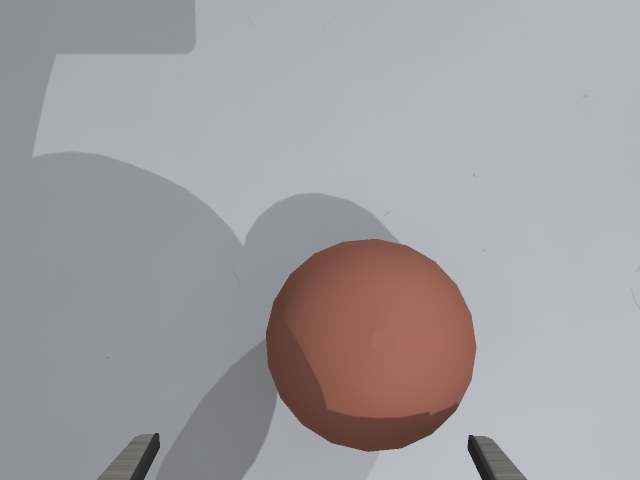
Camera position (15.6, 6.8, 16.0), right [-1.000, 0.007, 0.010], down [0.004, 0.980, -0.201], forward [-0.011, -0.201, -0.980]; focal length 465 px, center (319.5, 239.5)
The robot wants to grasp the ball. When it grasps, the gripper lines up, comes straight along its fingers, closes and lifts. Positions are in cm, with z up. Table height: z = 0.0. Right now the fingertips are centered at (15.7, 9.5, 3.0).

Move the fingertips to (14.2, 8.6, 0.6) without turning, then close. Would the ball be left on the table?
Yes.

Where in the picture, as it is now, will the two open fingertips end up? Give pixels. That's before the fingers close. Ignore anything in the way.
(230, 392) and (485, 394)
